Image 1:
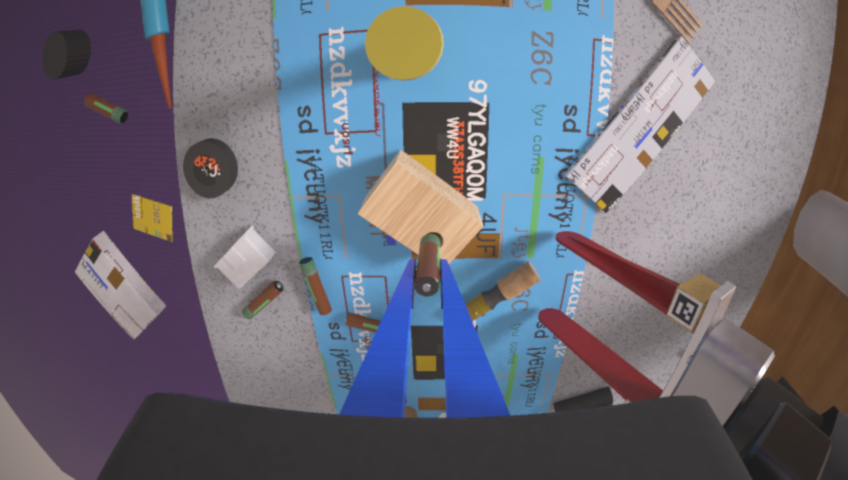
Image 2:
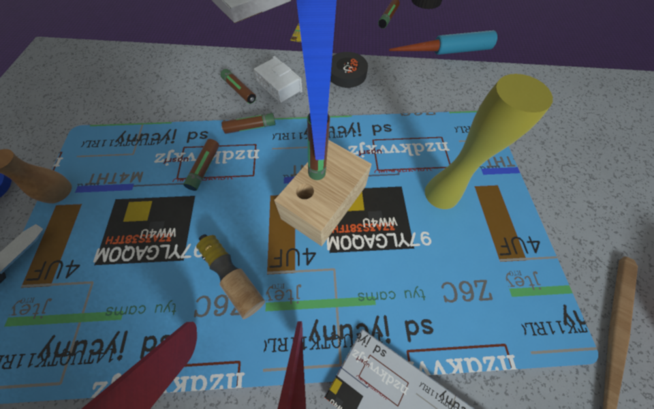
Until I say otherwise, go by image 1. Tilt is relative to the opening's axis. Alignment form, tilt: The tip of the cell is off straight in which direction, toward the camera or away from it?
The tip is off straight by 2.5° away from the camera.

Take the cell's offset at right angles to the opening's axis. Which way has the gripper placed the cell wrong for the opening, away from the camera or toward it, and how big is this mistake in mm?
Toward the camera, 8 mm.

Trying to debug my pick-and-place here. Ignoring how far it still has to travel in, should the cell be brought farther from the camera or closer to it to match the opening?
Farther

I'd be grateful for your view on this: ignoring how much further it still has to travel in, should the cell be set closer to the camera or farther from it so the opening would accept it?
farther

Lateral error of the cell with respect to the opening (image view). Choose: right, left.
Left

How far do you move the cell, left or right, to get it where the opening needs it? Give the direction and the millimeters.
2 mm right

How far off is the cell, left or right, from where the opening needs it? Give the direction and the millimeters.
2 mm left
